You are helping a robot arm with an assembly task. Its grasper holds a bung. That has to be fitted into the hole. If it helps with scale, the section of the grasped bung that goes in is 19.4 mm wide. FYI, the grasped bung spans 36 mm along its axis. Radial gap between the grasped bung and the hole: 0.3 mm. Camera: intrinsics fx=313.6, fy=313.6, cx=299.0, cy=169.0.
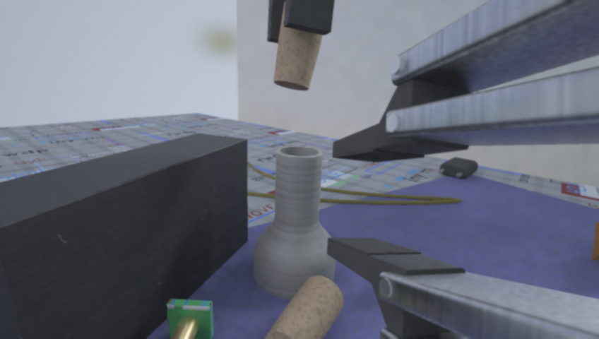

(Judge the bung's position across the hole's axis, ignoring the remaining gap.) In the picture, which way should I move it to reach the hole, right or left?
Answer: right
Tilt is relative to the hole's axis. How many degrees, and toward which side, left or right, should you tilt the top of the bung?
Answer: 9 degrees, left
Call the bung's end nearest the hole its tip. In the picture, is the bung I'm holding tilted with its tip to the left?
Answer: Yes
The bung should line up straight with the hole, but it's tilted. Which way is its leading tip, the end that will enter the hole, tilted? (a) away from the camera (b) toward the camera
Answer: b
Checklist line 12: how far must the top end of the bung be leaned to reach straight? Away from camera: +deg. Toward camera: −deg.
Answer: -13°
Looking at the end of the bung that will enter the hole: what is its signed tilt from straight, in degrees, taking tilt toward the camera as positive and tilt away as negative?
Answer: 13°
